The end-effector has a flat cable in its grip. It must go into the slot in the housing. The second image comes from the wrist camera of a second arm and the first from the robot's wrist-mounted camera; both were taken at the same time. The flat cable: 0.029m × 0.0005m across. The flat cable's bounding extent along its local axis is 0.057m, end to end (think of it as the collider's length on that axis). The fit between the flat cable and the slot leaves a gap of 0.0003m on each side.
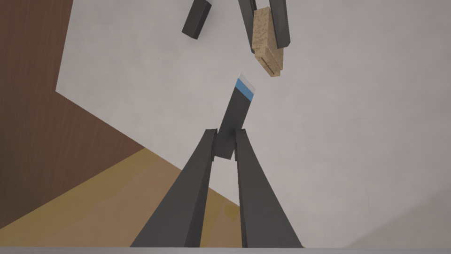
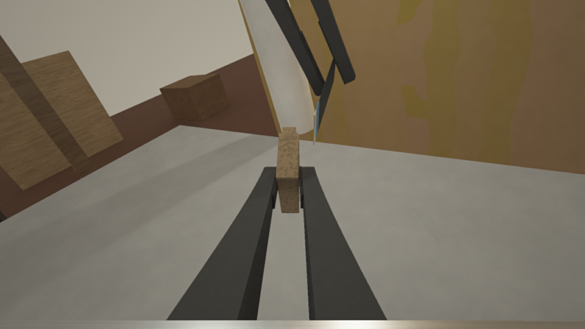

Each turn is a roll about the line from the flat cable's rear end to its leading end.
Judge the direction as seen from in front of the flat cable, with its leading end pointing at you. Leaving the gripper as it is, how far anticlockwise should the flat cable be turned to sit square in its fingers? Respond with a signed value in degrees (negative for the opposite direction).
28
